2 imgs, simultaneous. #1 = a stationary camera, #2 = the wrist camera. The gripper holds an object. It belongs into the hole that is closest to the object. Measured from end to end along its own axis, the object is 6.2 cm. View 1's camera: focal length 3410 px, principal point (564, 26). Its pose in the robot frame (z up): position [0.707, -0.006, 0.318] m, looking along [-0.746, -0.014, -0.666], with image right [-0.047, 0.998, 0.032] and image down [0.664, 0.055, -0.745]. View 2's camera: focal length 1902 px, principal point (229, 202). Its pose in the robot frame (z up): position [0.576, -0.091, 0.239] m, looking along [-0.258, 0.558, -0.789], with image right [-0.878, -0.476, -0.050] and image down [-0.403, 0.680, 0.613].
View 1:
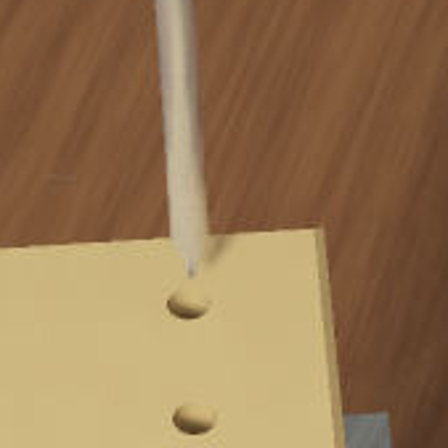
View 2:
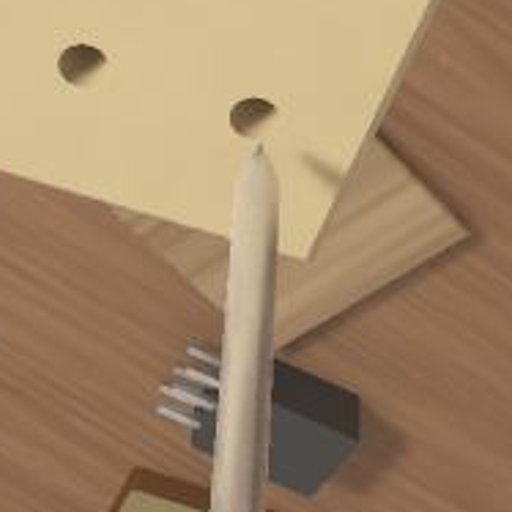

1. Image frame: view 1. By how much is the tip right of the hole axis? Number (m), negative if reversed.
0.0003
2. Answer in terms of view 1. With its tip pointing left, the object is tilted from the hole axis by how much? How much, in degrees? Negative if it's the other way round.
0.0
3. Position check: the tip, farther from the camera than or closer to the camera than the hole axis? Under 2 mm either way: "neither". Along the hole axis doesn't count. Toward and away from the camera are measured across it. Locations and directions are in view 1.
neither
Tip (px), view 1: (191, 276)
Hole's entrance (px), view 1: (188, 303)
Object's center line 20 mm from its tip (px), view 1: (179, 57)
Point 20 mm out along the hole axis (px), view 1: (175, 88)
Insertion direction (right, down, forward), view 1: [-0.03, 0.75, 0.67]
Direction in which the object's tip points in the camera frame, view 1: [-0.03, 0.75, 0.67]
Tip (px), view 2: (260, 146)
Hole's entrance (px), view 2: (254, 118)
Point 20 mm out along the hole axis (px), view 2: (238, 351)
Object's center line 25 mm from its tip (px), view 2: (241, 461)
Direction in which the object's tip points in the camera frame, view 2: [0.05, -0.61, 0.79]
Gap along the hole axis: 0.0021 m
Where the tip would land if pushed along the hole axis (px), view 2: (262, 125)
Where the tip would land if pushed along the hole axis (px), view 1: (193, 297)
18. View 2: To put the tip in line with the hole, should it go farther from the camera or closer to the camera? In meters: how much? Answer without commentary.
Closer, 0.0005 m
